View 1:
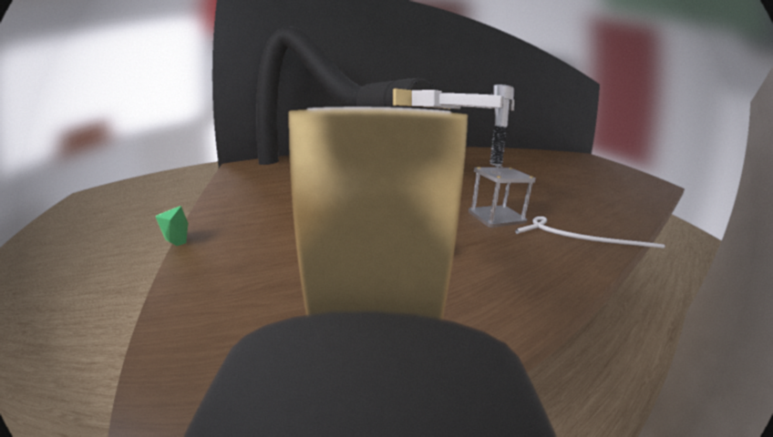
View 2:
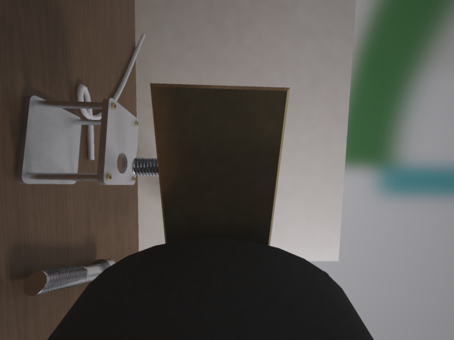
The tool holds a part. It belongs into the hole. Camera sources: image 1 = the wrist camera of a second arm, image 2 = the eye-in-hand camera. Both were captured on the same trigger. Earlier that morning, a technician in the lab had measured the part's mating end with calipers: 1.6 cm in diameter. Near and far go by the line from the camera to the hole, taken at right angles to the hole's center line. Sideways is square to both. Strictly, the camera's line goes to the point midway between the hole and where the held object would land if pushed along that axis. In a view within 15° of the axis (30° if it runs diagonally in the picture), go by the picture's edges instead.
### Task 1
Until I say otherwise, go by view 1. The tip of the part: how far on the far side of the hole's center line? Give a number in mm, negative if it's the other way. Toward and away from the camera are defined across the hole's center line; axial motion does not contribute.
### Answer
-1.9
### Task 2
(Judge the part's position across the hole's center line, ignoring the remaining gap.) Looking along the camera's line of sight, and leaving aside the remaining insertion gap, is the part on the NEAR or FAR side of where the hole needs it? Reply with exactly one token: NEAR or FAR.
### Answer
NEAR
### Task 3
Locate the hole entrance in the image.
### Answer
(496, 172)
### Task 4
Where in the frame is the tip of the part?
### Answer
(496, 164)
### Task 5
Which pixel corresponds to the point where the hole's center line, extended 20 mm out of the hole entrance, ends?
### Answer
(498, 156)
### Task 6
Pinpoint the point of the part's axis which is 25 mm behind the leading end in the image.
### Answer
(498, 143)
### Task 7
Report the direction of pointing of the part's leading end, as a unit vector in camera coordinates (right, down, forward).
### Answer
[-0.02, 0.92, 0.40]
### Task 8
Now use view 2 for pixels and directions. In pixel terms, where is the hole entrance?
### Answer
(122, 163)
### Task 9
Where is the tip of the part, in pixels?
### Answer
(135, 166)
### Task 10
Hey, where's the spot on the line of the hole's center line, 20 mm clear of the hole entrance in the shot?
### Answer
(147, 163)
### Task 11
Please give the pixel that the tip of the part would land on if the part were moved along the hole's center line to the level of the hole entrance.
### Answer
(122, 166)
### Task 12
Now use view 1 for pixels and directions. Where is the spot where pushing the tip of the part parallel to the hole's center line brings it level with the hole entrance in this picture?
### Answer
(494, 172)
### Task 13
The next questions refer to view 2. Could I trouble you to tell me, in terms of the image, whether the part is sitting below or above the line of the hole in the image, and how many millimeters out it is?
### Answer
Below, 2.5 mm
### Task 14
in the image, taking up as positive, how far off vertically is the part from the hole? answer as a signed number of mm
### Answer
-2.5 mm
